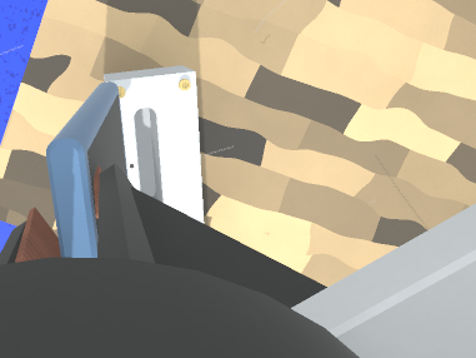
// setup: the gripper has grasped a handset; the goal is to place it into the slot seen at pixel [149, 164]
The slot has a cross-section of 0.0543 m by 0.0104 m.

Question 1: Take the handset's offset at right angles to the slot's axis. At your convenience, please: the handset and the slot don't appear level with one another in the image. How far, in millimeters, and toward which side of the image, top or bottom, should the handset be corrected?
Toward the bottom, 16.2 mm
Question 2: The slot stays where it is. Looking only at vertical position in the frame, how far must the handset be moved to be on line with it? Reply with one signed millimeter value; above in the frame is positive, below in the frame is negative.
-16.2 mm
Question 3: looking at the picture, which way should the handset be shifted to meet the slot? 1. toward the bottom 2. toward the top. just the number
1
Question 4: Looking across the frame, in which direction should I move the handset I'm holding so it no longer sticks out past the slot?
To the right.
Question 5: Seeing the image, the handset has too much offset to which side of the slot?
The left
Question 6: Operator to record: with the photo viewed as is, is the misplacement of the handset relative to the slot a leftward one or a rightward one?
Leftward
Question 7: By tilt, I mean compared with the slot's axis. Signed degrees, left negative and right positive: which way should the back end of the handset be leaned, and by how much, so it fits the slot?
+9°
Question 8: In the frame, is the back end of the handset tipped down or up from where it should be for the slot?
down
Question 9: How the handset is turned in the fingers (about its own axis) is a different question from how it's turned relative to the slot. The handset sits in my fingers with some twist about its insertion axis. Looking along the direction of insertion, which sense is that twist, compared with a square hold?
Clockwise
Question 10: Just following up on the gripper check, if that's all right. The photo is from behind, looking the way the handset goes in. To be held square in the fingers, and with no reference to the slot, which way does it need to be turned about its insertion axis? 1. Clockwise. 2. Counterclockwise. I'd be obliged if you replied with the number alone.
2
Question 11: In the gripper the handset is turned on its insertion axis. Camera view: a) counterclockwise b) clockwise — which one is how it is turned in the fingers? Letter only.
b
